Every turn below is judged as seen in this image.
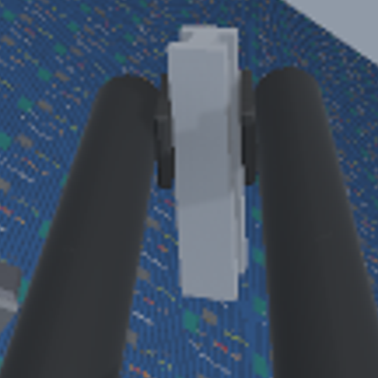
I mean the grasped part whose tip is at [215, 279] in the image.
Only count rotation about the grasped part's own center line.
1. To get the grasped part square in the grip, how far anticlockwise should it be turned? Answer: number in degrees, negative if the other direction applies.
+13.8

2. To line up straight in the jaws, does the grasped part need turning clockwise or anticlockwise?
anticlockwise
